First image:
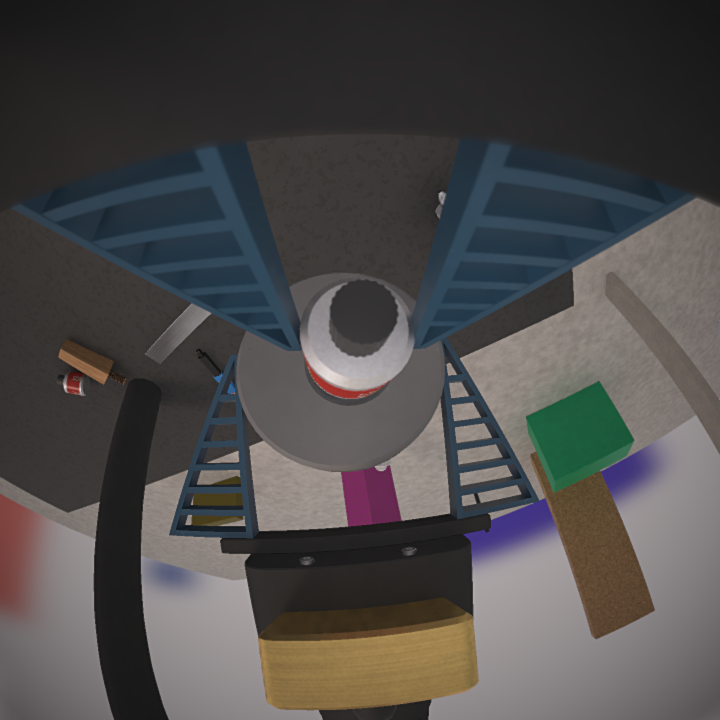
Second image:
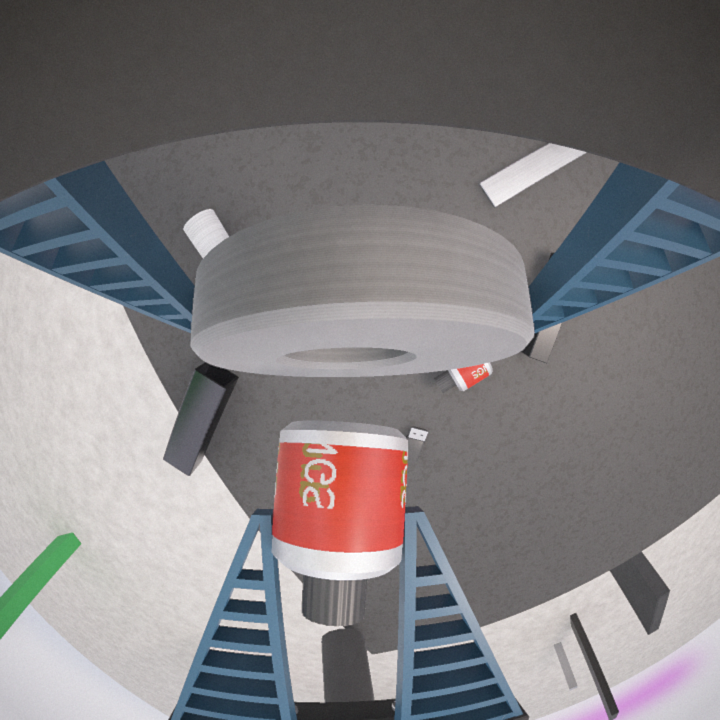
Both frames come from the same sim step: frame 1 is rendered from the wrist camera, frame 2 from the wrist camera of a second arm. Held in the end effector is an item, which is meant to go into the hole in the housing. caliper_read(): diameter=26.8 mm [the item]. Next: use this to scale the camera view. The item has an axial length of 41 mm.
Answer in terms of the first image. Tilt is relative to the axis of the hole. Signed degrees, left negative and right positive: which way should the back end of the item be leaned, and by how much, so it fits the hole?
-5.0°
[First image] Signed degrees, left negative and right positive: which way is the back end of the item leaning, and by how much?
+5.0°
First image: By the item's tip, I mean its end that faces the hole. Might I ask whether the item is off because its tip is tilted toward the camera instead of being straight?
No
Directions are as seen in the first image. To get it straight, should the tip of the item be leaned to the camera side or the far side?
Lean it 8.7° to the camera side.
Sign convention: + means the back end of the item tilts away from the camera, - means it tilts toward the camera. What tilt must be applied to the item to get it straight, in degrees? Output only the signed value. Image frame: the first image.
+8.7
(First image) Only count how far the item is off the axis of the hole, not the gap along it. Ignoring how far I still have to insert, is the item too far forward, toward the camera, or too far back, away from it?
It's too far forward.
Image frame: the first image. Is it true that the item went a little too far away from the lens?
No
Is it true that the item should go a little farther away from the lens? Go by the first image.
Yes
